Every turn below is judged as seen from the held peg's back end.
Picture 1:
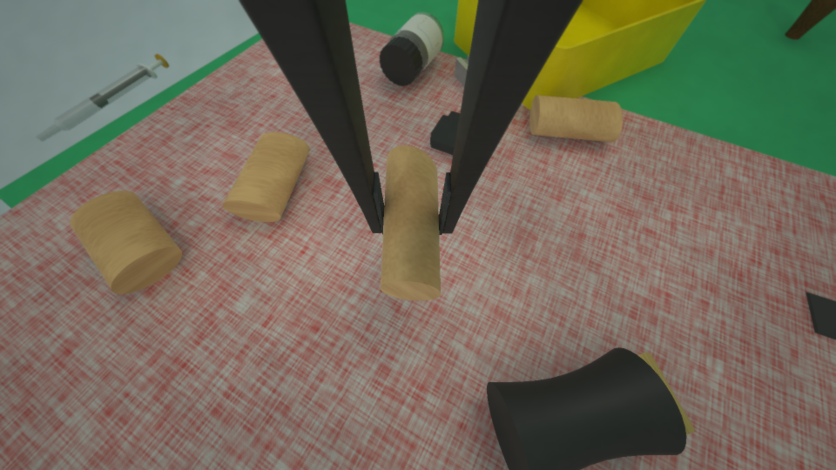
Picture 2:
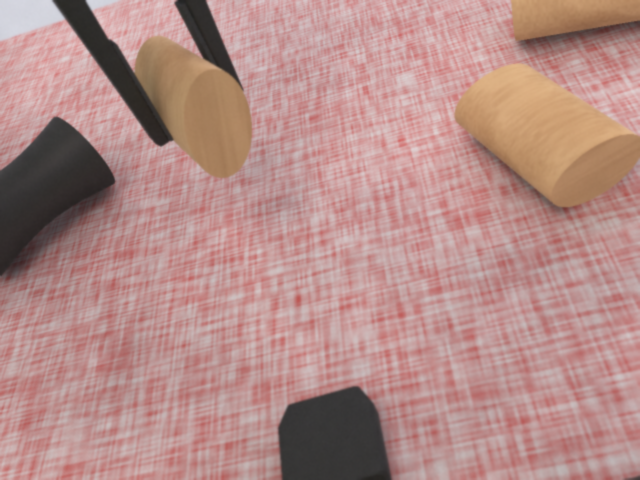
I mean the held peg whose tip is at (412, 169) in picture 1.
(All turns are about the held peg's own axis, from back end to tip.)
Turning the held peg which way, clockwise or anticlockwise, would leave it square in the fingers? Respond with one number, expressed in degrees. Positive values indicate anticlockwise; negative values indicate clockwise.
-18

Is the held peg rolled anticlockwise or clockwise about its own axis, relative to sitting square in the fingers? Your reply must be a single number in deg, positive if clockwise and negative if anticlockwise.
-18
